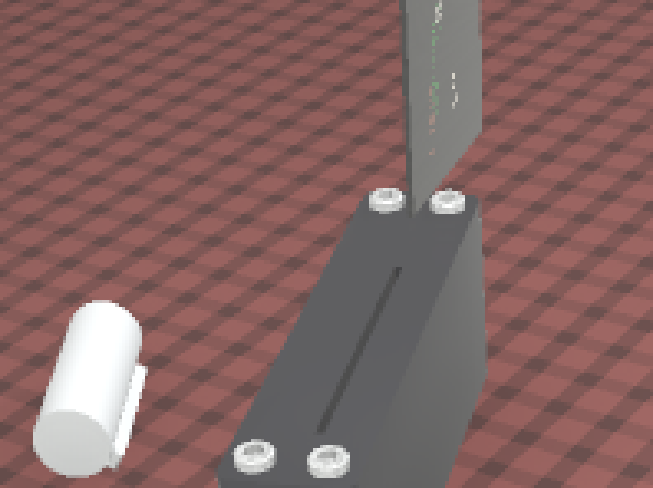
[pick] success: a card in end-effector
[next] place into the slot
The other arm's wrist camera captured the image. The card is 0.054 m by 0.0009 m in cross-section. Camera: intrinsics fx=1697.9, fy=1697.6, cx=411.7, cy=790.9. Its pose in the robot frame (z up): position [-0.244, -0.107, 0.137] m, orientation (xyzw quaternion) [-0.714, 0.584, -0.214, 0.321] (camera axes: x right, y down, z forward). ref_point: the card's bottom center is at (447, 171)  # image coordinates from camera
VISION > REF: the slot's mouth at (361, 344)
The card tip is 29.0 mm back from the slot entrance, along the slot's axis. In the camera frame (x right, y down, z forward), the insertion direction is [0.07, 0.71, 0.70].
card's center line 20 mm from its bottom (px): (444, 34)
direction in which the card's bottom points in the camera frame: [0.04, 0.83, 0.55]
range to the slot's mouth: 29.9 cm
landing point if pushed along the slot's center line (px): (457, 336)
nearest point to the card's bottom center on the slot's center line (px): (345, 180)
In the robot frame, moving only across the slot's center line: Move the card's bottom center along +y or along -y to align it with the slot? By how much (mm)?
+y, 16 mm
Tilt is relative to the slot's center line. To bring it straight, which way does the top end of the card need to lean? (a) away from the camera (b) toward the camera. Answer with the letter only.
b
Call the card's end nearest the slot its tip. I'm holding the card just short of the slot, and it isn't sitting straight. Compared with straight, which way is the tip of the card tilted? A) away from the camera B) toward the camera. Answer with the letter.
B
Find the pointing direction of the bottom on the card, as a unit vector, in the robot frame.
[-0.20, -0.01, -0.98]
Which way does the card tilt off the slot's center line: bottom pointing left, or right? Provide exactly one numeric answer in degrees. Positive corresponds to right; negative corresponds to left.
-2
